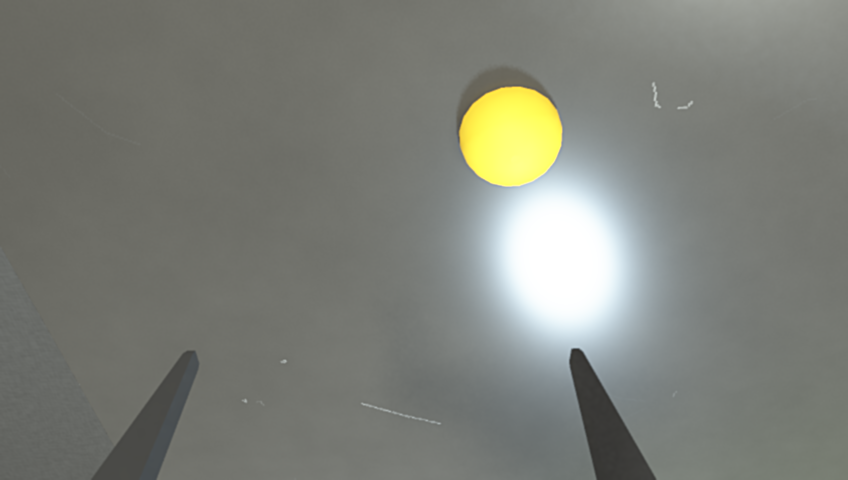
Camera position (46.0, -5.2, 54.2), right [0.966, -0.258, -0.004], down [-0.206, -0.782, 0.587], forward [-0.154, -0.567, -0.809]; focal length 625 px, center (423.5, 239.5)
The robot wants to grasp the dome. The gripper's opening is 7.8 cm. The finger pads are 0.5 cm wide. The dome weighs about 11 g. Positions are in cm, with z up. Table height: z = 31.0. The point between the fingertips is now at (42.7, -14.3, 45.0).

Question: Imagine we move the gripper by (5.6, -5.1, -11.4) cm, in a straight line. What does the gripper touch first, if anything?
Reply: Nothing

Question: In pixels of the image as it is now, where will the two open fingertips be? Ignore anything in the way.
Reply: (475, 205) and (676, 203)

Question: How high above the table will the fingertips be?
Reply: 2.7 cm
